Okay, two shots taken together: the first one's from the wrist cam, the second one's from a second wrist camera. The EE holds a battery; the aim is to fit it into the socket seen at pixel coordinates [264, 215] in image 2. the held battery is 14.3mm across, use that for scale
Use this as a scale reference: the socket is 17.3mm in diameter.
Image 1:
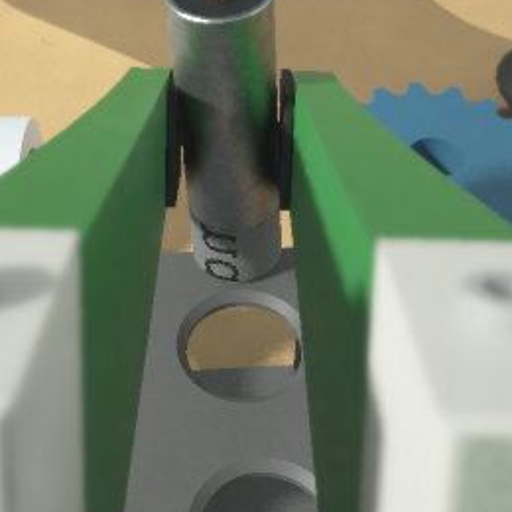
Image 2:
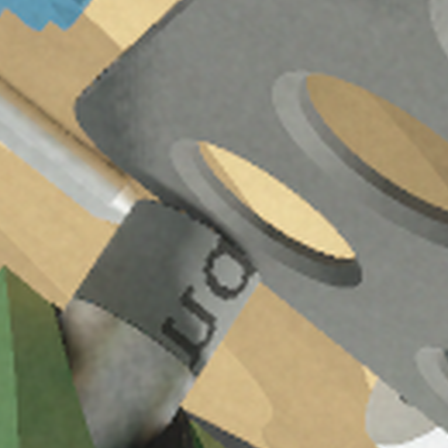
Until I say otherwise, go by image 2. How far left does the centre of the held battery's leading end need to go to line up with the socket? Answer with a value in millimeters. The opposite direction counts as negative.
-3.5

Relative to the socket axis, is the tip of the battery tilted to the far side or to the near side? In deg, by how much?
1° to the near side

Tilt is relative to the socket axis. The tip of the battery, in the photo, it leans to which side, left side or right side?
left

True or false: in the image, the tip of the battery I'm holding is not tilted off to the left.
False

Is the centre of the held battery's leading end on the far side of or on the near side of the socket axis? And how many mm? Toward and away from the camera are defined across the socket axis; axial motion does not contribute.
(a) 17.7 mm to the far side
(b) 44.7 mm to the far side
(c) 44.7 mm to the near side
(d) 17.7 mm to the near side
a

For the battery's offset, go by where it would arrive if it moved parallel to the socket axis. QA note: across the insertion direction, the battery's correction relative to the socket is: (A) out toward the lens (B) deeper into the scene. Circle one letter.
A
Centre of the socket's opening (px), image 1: (244, 343)
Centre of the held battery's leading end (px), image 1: (237, 248)
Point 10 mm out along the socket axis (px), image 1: (246, 300)
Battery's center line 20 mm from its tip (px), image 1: (231, 157)
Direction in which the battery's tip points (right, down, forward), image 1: [0.07, 0.77, 0.63]
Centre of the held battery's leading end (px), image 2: (199, 238)
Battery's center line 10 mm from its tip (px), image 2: (143, 324)
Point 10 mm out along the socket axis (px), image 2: (197, 305)
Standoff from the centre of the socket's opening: 0.6 mm
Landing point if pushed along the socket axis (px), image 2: (202, 234)
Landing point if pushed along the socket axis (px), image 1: (237, 251)
